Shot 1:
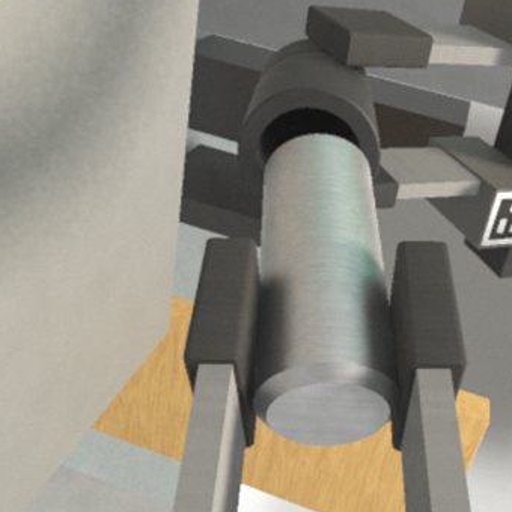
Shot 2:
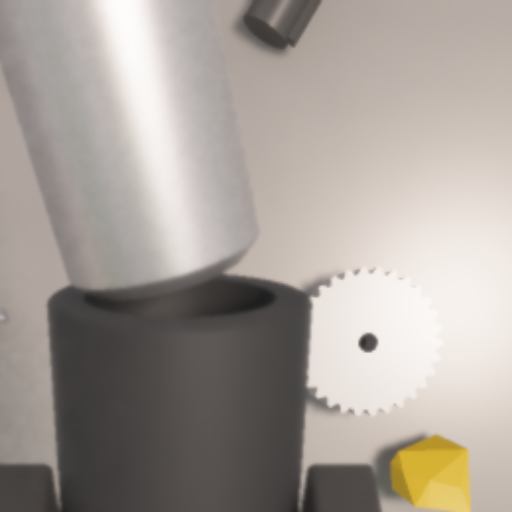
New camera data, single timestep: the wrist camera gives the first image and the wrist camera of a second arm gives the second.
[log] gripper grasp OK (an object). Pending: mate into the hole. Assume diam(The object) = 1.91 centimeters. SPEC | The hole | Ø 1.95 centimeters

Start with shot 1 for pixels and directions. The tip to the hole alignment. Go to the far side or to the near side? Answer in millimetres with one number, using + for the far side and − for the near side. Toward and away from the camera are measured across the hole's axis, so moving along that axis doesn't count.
-1.3
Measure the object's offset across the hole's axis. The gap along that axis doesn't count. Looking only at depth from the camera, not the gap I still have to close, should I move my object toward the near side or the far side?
Toward the near side.
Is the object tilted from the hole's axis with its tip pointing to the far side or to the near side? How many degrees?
near side, 14.2°
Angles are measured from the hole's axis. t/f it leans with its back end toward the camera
false
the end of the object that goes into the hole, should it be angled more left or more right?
right
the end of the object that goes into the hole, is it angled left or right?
left
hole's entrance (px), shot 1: (308, 157)
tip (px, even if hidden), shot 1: (317, 171)
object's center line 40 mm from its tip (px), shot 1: (325, 356)
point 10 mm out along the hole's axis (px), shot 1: (306, 181)
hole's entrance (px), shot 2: (179, 295)
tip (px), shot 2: (167, 269)
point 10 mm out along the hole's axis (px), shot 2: (179, 191)
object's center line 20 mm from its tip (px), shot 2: (110, 45)
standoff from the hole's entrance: 2.9 mm
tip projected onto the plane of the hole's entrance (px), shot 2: (167, 299)
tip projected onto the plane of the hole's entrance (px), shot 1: (317, 165)
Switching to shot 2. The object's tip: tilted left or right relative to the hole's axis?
right
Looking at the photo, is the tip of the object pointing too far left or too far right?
It's pointing too far right.
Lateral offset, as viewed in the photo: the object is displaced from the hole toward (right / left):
Left
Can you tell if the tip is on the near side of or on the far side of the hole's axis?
near side
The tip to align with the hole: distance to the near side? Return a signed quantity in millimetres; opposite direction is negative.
-1.8
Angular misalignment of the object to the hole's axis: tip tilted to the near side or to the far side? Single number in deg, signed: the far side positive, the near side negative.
4.9
